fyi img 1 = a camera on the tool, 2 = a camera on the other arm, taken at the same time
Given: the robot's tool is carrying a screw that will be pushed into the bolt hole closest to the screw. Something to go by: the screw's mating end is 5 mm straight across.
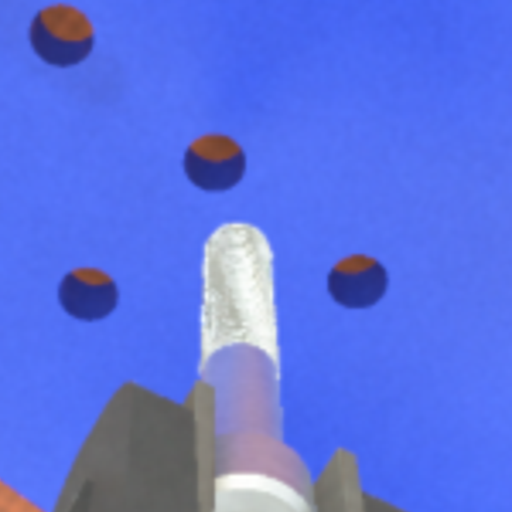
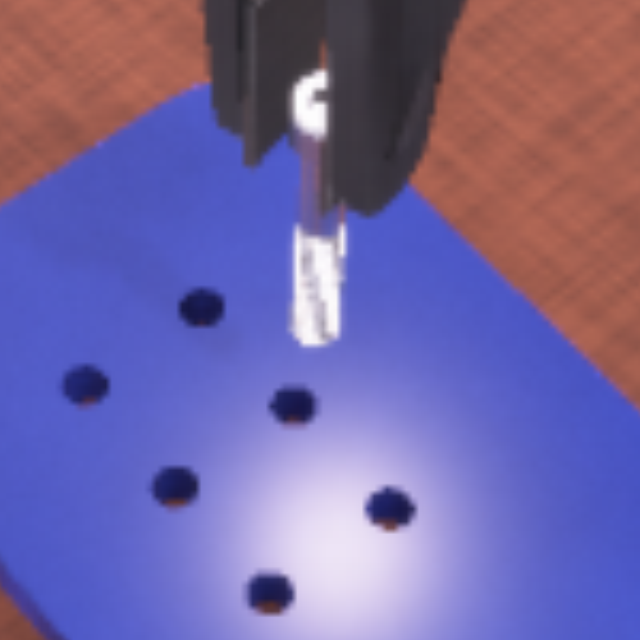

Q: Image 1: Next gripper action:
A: Move the screw 0.0020 m left. Then guide it straight in.
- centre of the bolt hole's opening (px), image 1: (214, 163)
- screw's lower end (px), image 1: (237, 252)
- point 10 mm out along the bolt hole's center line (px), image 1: (212, 208)
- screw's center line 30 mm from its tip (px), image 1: (241, 465)
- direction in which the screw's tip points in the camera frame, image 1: [0.00, -0.38, 0.92]
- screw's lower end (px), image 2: (314, 328)
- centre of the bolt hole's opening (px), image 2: (293, 406)
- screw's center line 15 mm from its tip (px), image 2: (320, 245)
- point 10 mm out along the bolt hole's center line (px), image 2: (295, 358)
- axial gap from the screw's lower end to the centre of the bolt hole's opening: 0.0172 m
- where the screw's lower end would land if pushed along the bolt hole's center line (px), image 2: (310, 412)
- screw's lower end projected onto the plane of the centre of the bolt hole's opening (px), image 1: (237, 168)
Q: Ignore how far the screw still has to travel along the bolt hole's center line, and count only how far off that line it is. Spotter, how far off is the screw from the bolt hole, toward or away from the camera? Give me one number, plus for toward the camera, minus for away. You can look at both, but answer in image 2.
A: +0.7 mm
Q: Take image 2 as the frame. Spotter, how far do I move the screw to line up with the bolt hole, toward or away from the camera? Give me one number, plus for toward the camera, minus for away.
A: -0.7 mm
